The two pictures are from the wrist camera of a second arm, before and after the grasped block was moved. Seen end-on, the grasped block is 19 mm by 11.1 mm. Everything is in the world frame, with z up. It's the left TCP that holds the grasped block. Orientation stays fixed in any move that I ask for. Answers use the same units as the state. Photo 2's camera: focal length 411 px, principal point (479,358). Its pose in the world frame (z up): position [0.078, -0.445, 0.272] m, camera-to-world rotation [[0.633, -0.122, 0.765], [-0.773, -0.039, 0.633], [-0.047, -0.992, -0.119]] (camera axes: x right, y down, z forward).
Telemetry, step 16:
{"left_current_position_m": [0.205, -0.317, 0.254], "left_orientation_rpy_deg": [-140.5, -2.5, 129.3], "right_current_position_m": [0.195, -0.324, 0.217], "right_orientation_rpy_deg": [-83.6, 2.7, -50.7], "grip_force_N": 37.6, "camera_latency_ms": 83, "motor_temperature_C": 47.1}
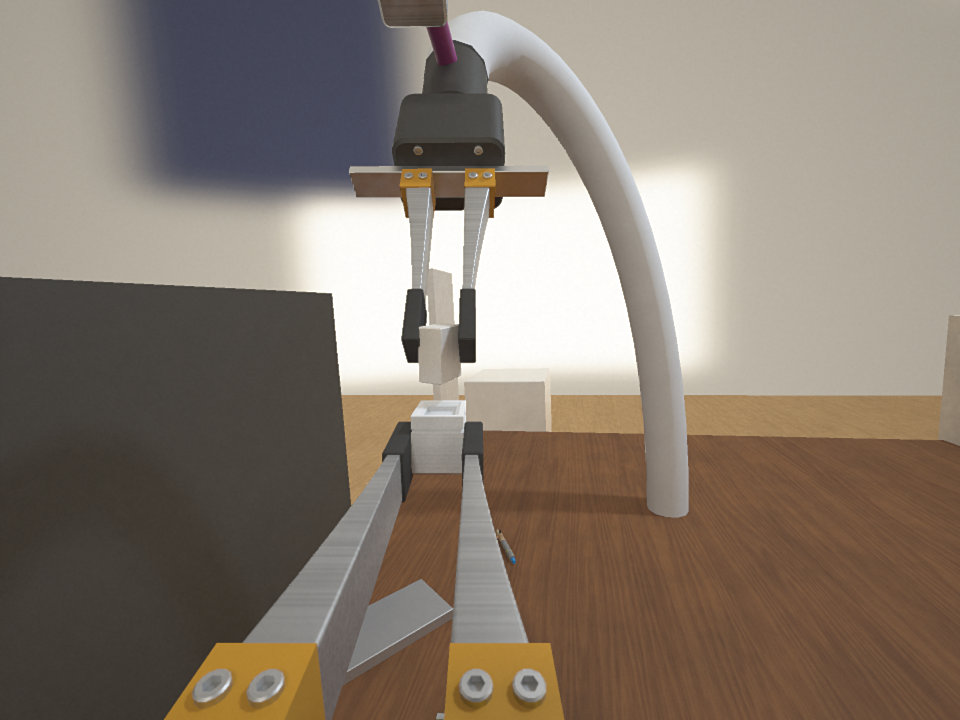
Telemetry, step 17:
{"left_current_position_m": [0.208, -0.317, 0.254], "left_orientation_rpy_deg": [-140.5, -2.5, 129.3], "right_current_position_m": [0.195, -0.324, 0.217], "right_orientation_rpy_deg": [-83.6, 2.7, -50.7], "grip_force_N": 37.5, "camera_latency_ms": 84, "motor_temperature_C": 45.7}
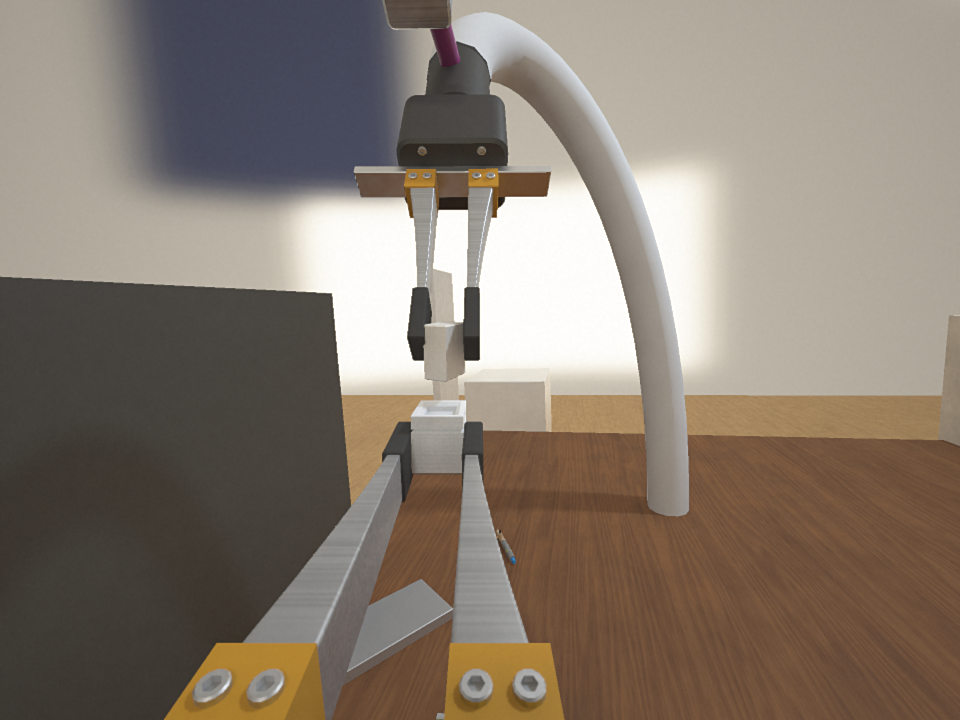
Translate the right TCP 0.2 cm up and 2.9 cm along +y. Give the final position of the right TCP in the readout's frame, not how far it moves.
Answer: [0.195, -0.295, 0.219]
